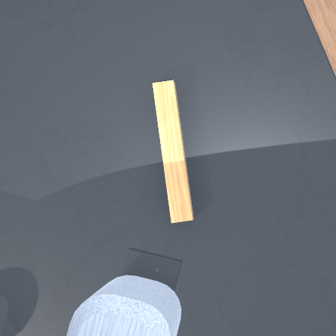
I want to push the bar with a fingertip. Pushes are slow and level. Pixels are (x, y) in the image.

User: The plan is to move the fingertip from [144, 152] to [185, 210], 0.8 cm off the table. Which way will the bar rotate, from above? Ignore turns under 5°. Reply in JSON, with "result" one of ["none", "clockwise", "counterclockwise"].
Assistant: {"result": "counterclockwise"}
